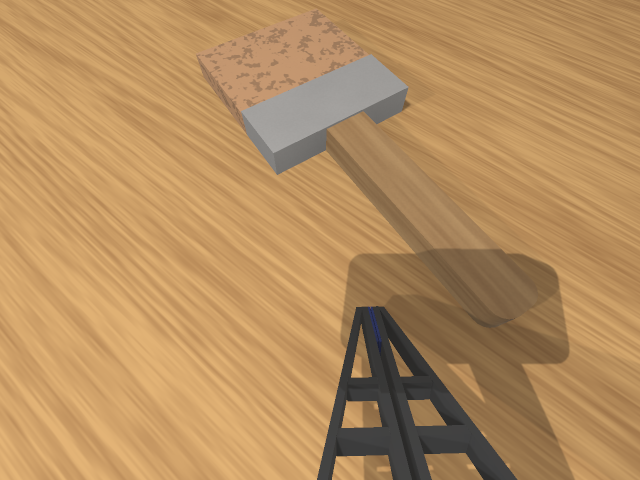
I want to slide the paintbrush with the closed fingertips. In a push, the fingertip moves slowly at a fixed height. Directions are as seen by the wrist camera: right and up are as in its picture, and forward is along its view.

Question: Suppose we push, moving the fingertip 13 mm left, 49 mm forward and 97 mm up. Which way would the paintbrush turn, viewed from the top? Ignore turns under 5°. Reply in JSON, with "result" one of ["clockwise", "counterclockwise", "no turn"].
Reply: {"result": "no turn"}

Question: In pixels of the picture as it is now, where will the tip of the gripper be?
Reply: [324, 74]

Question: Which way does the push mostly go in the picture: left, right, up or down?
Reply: up

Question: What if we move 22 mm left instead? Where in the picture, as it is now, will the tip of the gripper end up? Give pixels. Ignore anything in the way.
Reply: [295, 313]

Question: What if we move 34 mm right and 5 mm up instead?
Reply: [480, 297]

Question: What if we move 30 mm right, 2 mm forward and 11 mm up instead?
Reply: [465, 277]

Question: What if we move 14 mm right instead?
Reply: [416, 313]
